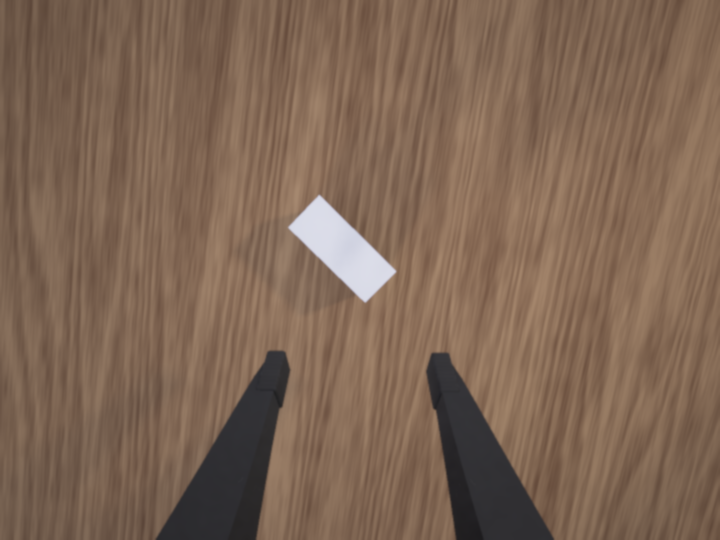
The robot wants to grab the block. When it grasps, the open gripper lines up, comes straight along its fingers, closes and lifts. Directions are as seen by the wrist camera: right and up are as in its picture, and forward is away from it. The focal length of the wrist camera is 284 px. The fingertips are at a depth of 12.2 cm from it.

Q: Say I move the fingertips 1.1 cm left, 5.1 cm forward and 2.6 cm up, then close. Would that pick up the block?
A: No.
